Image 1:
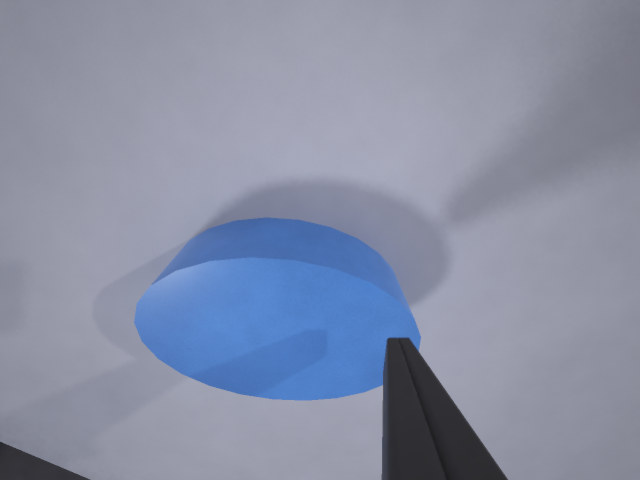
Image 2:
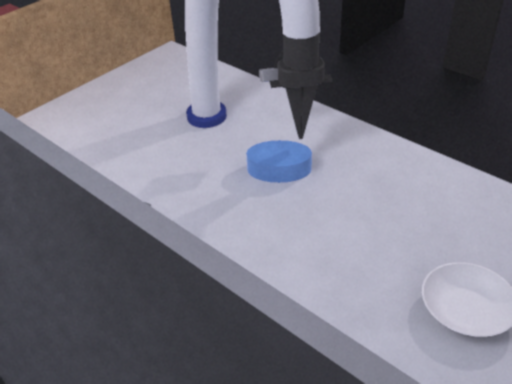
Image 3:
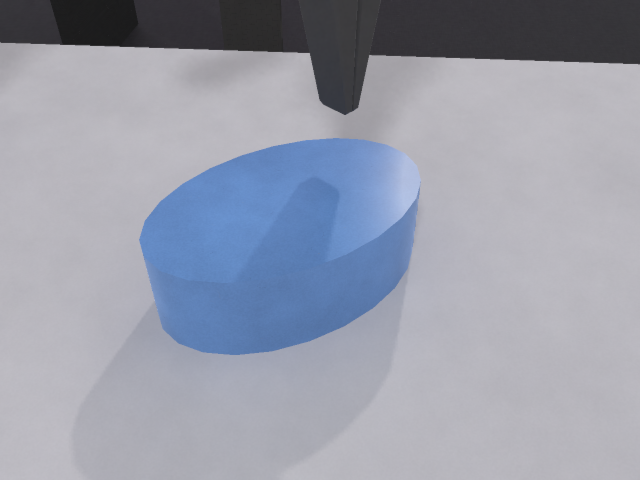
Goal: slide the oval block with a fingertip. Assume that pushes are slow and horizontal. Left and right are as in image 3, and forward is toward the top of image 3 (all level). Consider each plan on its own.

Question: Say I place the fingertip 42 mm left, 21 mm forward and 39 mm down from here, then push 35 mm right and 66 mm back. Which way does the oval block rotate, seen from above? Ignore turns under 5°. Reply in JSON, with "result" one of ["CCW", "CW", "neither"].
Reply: {"result": "CW"}

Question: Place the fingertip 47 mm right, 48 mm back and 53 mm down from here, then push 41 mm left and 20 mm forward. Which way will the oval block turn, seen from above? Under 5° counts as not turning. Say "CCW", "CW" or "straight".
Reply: CCW

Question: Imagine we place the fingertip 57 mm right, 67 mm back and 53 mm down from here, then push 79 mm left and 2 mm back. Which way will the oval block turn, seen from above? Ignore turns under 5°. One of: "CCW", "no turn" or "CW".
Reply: CW

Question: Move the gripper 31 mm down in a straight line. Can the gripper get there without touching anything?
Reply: No

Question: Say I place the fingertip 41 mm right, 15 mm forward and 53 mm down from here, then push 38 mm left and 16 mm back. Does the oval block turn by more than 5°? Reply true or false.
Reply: true

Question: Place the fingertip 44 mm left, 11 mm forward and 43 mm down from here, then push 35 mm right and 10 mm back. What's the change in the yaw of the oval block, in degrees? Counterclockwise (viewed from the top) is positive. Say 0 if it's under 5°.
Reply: -20

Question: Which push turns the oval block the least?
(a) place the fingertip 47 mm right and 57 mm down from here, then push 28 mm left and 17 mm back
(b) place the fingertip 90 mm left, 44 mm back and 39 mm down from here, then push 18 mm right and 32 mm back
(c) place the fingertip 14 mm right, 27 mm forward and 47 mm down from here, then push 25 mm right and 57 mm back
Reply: (a)

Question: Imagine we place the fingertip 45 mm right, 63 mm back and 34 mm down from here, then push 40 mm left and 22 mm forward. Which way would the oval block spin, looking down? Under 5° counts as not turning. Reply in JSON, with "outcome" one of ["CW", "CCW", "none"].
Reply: {"outcome": "CCW"}

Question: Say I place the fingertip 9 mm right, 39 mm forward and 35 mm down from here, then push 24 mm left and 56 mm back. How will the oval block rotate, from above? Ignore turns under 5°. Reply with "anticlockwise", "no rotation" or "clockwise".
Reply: no rotation

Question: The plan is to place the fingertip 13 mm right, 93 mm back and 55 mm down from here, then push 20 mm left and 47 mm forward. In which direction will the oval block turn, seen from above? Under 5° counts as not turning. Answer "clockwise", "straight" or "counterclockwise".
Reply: counterclockwise

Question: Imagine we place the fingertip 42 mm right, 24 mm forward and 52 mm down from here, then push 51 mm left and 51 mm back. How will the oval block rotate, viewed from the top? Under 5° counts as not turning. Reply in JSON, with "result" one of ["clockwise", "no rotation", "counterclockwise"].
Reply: {"result": "no rotation"}

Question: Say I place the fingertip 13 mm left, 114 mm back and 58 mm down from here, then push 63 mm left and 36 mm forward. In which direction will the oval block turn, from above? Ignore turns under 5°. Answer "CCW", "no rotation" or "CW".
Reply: CW

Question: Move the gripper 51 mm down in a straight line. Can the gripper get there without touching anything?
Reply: No

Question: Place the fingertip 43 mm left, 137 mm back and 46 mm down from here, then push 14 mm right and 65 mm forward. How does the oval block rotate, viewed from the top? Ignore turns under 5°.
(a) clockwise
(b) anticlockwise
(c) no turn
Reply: c
